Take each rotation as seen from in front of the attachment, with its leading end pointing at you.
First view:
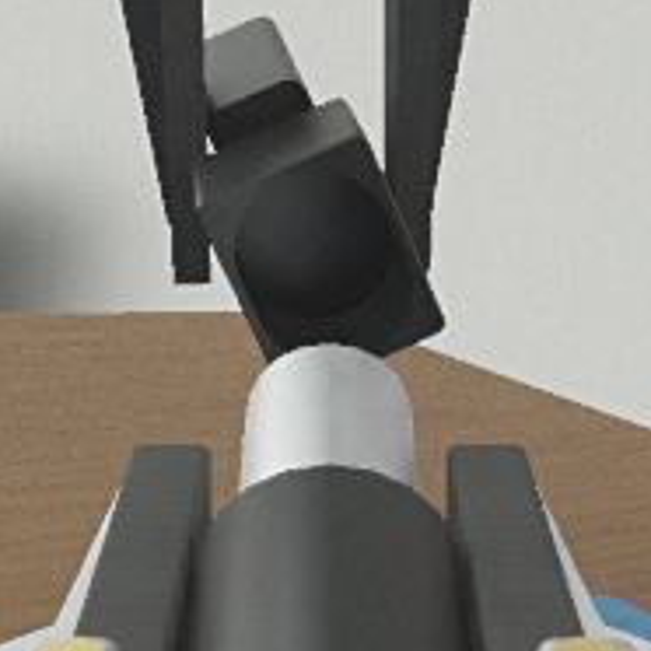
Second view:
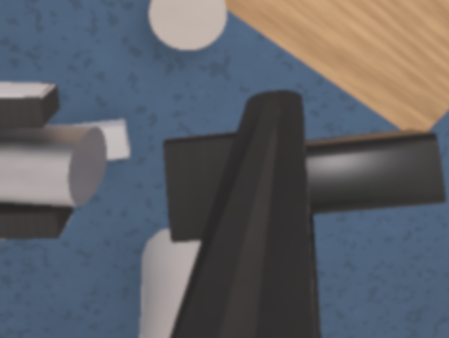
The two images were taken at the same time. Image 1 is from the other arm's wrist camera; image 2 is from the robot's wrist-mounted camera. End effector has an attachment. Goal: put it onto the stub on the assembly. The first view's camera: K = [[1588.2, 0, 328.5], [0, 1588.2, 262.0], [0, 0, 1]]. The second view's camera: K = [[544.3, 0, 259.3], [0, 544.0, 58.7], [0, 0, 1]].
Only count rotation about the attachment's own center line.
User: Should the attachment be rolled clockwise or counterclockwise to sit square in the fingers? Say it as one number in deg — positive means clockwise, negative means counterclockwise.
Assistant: 23

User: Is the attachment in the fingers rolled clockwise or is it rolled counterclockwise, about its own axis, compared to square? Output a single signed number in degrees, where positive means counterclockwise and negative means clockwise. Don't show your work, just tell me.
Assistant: 23
